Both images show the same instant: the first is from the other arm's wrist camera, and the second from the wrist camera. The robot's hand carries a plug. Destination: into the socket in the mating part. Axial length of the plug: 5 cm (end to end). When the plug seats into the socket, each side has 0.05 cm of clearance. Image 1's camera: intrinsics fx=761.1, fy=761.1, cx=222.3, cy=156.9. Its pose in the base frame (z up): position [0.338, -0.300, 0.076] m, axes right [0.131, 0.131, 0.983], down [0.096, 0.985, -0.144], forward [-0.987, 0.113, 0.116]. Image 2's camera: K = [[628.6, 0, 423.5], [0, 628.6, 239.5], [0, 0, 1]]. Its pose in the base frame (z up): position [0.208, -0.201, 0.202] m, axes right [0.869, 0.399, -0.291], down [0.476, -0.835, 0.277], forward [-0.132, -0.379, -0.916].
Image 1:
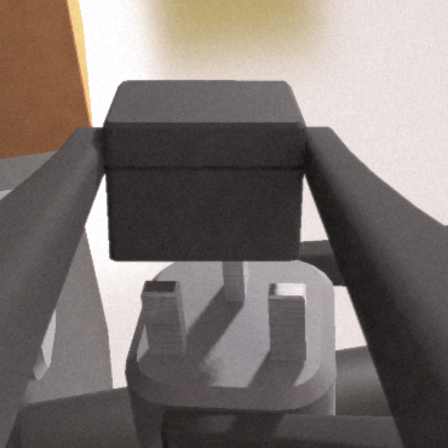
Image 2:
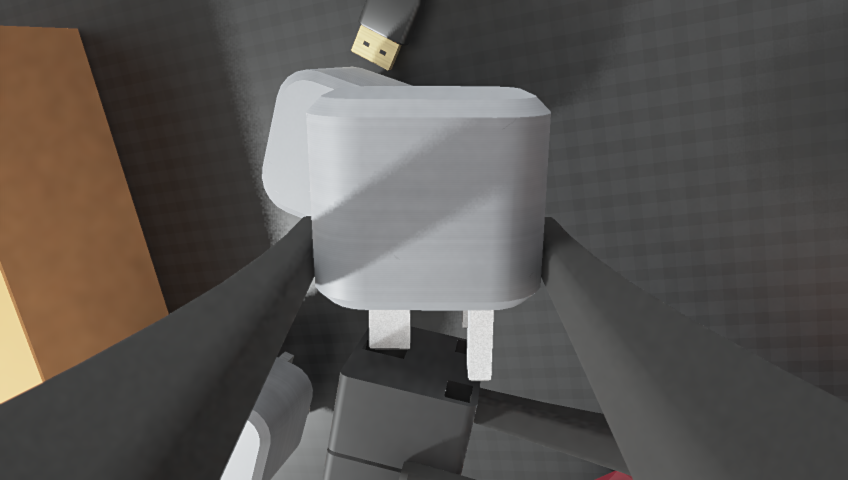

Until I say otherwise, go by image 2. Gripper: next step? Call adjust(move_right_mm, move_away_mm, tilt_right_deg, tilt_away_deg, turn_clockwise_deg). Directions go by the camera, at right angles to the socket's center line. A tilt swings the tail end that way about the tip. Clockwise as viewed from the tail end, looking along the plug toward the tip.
adjust(-1.2, 4.5, 10, 4, 8)
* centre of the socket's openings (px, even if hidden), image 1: [204, 226]
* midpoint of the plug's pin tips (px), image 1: [228, 253]
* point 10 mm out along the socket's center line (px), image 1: [204, 274]
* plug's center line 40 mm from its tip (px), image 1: [240, 404]
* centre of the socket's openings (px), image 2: [419, 357]
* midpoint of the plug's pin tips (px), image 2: [427, 346]
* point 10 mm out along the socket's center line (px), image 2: [428, 313]
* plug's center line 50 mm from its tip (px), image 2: [428, 92]
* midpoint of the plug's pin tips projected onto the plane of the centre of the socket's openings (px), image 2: [423, 367]
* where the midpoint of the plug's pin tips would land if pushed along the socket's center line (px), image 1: [228, 229]

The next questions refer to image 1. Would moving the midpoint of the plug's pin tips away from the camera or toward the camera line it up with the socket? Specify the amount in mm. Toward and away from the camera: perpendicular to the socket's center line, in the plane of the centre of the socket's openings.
away, 1.4 mm

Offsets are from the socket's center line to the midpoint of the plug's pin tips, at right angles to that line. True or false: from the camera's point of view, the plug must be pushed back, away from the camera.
True

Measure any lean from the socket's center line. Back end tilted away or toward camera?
away

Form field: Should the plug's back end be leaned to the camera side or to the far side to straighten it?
The back end should be leaned 10° to the camera side.

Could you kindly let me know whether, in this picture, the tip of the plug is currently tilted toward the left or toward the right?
The tip is tilted toward the left.

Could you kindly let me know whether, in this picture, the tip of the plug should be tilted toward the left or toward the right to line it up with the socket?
The tip should be tilted toward the right.
